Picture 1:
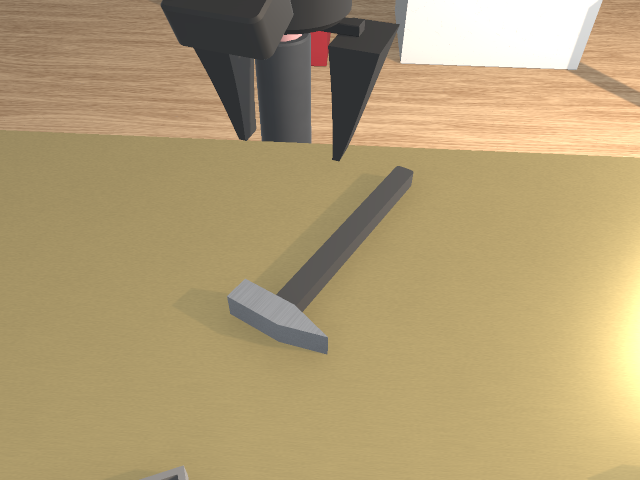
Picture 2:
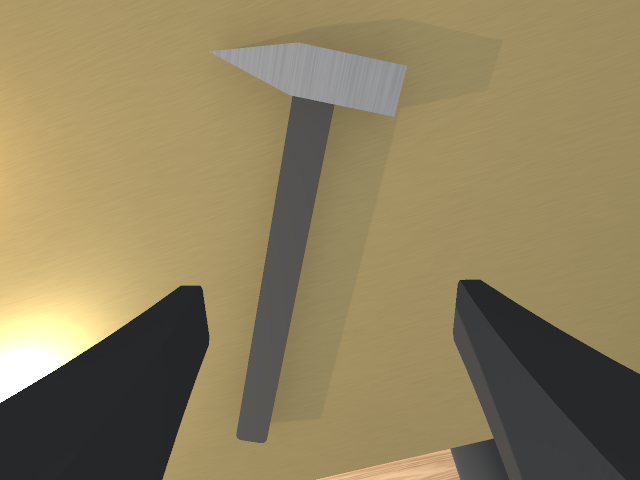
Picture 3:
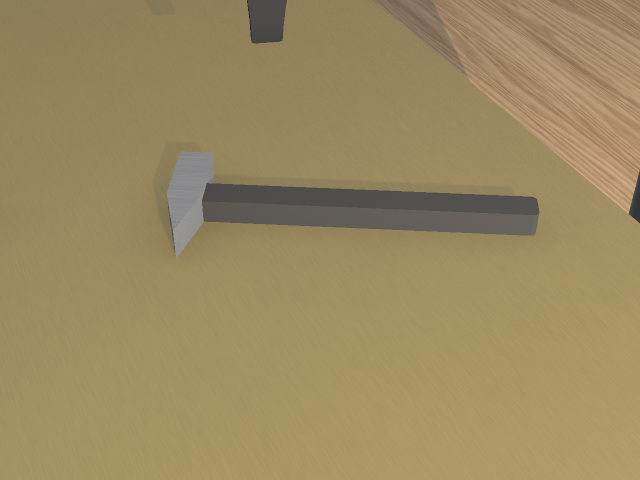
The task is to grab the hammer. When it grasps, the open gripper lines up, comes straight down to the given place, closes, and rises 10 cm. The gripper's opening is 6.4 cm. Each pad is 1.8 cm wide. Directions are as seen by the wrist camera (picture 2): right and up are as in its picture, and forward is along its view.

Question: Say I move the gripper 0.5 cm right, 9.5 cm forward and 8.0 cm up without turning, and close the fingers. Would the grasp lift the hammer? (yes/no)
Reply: no

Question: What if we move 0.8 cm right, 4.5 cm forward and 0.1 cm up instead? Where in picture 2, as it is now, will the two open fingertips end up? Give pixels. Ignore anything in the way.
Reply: (261, 290) and (440, 286)

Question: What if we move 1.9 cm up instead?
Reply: (206, 238) and (455, 232)

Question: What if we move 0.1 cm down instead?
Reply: (206, 316) and (455, 311)

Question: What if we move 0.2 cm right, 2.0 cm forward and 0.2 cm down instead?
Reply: (228, 309) and (440, 305)

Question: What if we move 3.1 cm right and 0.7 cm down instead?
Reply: (325, 340) and (576, 335)

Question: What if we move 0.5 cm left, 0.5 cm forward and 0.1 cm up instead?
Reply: (192, 306) and (430, 301)

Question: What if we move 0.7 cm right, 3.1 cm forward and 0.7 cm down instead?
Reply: (251, 318) and (447, 315)
